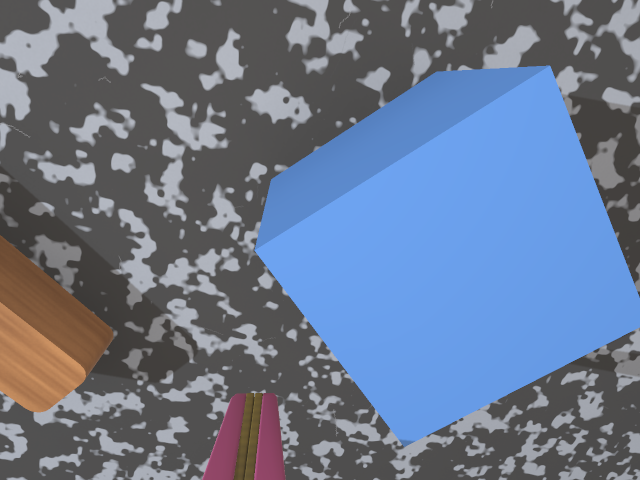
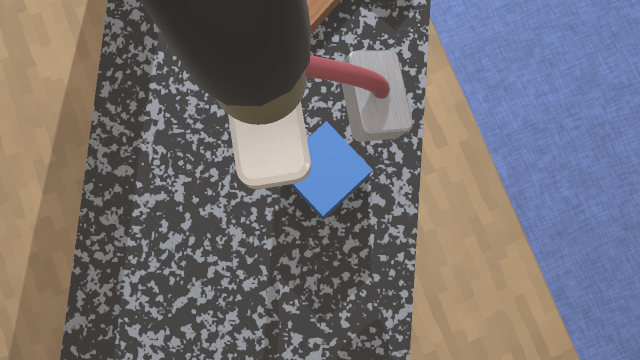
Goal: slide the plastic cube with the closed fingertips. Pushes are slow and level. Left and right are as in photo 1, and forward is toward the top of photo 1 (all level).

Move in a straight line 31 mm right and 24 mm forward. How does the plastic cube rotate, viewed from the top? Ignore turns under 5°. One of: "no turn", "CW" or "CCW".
no turn

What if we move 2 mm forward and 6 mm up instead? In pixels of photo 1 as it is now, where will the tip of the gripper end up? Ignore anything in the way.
(252, 409)

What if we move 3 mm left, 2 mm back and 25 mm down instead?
(254, 346)

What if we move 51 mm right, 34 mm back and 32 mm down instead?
(411, 405)

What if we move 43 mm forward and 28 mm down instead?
(255, 204)

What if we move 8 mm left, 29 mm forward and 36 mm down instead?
(233, 240)

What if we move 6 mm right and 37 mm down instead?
(282, 320)

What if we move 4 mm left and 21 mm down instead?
(246, 348)

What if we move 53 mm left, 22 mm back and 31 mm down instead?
(108, 391)
